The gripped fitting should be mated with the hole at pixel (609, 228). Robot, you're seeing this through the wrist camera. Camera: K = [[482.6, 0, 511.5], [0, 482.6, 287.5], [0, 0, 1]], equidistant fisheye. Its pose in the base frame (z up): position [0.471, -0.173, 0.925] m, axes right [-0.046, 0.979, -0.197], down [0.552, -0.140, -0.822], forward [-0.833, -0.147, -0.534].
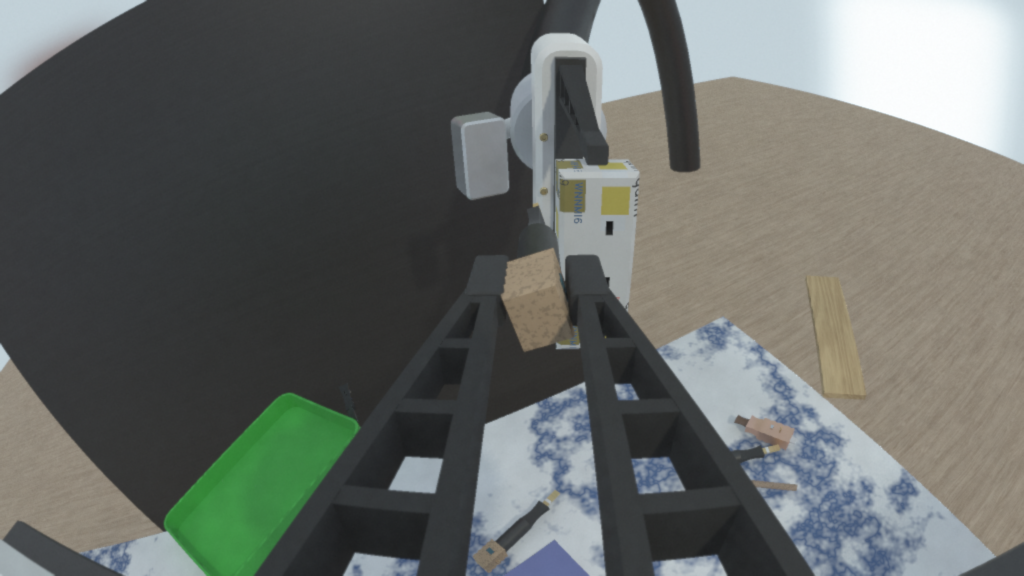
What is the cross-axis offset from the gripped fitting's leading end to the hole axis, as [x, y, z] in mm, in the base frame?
[-0.4, 24.5, -12.1]
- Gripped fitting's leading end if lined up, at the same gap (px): [609, 228]
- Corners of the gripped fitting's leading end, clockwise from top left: [532, 203], [538, 202], [542, 214], [537, 215]

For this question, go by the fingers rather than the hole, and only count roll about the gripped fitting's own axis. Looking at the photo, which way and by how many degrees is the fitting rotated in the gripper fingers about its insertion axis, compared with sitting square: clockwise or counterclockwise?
counterclockwise, 18.3°

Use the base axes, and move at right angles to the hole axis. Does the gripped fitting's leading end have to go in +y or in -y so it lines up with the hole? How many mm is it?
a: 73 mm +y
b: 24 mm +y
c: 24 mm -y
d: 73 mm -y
b
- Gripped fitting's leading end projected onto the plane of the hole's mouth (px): [537, 208]

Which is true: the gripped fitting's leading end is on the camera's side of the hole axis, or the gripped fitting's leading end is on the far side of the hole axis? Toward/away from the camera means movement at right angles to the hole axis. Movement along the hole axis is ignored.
Camera's side

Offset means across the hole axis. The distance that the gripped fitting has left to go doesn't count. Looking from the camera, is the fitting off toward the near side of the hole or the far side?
Near side

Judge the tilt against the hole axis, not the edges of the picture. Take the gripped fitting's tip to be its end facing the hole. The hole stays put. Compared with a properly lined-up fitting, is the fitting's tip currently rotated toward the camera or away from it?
The tip is rotated 3.8° away from the camera.

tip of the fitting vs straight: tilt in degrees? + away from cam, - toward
+3.8°

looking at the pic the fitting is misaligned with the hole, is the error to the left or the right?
to the left

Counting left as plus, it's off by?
23 mm
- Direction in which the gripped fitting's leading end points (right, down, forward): [0.05, -0.43, 0.90]
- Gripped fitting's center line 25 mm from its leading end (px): [538, 231]

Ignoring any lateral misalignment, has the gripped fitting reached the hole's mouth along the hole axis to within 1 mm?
Yes
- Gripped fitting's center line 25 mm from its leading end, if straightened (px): [541, 236]

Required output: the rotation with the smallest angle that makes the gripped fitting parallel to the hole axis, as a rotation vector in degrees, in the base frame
[0, 4, 2]
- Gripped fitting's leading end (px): [537, 209]
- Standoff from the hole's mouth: 0 mm
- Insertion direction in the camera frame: [0.01, -0.48, 0.88]

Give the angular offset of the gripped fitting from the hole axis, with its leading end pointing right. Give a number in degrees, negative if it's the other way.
1.0
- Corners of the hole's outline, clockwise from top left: [606, 221], [613, 221], [612, 234], [605, 235]

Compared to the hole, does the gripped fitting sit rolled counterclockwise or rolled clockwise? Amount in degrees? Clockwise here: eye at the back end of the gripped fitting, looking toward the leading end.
18.3 degrees counterclockwise

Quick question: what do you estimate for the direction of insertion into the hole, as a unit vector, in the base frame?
[-1.00, -0.05, -0.07]
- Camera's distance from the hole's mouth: 17.7 cm
